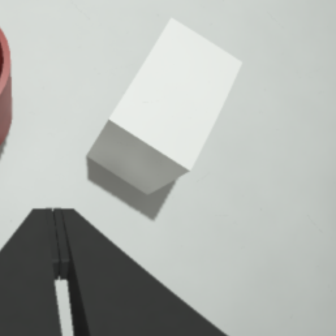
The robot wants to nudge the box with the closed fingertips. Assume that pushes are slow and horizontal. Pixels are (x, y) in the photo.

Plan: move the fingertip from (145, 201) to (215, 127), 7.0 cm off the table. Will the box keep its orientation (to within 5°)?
No.
